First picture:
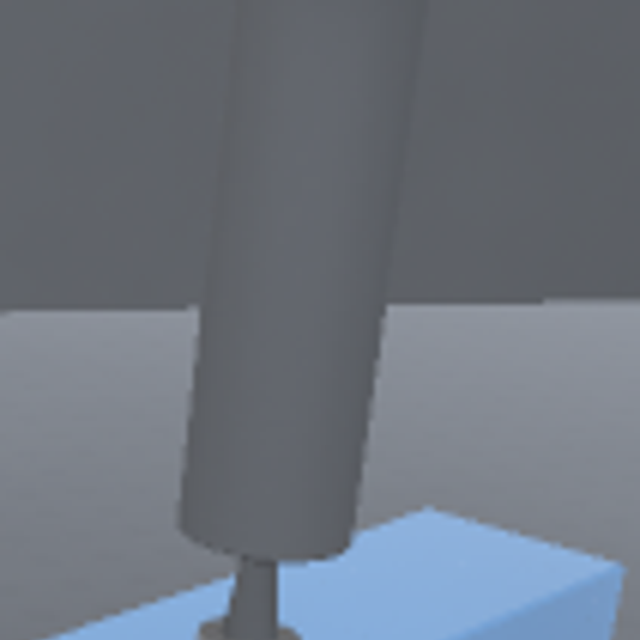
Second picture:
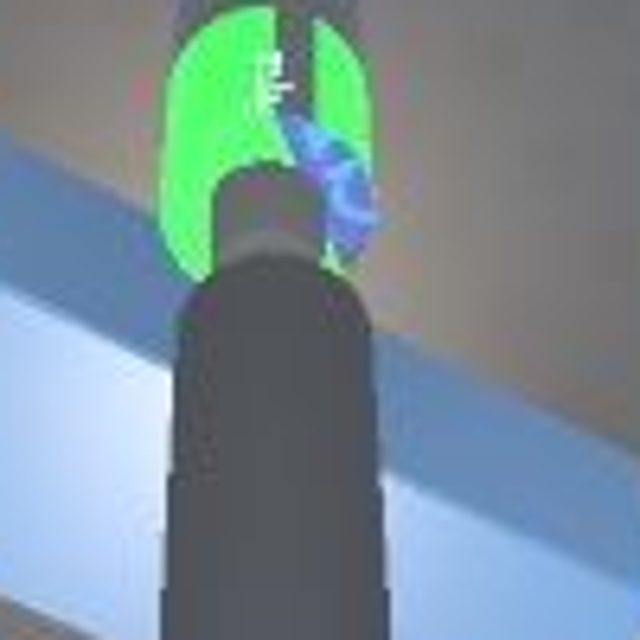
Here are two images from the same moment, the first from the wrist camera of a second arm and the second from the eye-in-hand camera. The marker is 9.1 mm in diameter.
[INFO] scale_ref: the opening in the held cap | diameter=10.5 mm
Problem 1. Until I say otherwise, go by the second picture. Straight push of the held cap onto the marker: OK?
No. Move the held cap 0.5 mm to the left. Then push it straight on.
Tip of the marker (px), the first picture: (259, 557)
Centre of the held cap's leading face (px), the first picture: (264, 535)
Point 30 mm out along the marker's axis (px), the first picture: (308, 165)
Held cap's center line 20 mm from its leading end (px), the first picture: (296, 276)
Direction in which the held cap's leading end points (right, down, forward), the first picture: [-0.08, 0.92, 0.38]
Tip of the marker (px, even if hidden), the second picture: (266, 324)
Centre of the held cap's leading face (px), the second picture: (274, 338)
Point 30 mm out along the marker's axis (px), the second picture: (264, 584)
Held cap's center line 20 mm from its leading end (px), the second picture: (274, 505)
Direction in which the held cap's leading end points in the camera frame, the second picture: [0.00, -0.65, 0.76]
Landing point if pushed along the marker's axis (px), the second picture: (274, 322)
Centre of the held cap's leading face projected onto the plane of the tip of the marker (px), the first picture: (260, 560)
